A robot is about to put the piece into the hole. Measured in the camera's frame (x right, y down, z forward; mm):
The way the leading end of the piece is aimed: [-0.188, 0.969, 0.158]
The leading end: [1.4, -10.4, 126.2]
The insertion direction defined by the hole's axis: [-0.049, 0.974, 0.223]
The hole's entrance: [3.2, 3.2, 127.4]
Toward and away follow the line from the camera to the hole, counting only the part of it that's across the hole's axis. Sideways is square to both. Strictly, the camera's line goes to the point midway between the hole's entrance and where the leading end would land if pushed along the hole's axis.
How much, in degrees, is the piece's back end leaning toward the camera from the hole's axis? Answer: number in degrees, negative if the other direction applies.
-4
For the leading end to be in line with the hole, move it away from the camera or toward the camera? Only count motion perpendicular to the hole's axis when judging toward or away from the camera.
toward
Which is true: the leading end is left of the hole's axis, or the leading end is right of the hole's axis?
left
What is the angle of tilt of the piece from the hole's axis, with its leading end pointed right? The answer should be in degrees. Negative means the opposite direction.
-8
